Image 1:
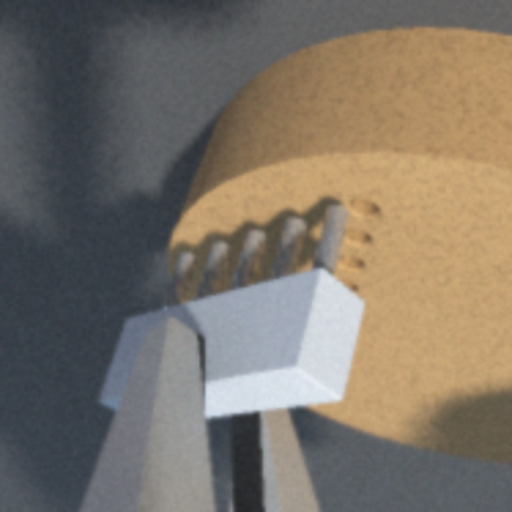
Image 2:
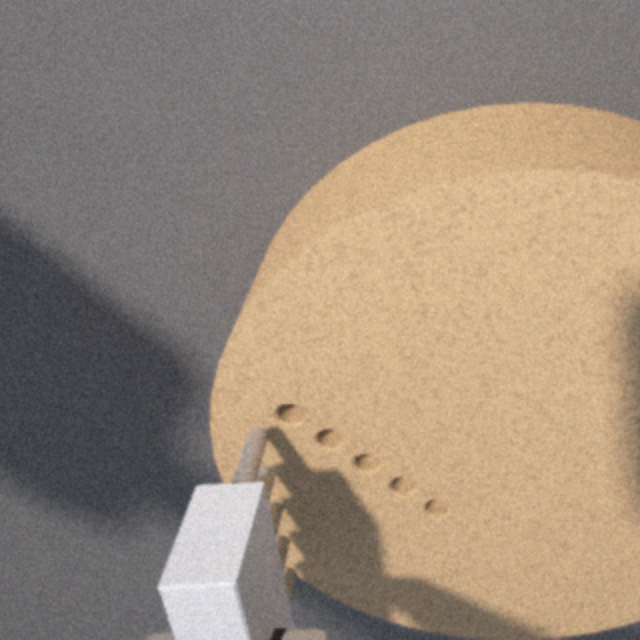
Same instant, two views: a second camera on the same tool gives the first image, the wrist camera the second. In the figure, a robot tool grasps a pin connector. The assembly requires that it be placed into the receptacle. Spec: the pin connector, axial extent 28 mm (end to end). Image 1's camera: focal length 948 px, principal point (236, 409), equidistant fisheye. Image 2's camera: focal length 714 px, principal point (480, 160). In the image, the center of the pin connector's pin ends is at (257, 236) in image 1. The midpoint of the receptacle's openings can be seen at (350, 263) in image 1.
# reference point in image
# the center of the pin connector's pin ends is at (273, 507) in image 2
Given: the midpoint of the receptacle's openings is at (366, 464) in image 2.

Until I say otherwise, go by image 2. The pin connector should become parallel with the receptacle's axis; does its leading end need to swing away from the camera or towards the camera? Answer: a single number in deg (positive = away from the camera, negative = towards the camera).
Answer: -1.9

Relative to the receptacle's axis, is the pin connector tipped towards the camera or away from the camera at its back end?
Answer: Towards

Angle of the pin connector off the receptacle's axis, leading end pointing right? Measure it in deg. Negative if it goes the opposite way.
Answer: -0.7

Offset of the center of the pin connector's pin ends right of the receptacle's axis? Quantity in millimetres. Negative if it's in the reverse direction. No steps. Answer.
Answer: -13.4

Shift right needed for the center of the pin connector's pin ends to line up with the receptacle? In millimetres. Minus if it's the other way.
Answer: 13.4

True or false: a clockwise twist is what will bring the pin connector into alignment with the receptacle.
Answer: False

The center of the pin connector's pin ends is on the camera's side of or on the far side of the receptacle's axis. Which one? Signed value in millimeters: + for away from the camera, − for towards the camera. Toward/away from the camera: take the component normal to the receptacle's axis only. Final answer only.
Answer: 8.7

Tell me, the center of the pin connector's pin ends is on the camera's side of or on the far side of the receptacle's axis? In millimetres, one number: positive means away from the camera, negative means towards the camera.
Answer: 8.7

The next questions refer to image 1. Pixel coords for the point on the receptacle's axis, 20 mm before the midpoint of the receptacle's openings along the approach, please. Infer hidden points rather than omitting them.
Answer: (318, 375)

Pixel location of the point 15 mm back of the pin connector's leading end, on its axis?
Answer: (231, 322)

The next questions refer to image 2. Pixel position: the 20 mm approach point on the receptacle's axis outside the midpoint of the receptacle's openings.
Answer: (349, 581)

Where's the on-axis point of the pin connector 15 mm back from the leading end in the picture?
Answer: (251, 596)

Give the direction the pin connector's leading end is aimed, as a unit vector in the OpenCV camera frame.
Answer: [-0.04, -0.41, 0.91]

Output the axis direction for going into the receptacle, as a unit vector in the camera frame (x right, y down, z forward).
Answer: [-0.02, -0.44, 0.90]

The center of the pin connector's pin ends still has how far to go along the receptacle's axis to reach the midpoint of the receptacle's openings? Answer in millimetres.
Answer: 3.7 mm

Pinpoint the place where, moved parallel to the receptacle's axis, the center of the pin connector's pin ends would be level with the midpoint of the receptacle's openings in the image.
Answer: (279, 488)

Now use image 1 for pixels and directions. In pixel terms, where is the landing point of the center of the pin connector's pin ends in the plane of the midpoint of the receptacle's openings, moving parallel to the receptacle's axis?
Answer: (264, 216)
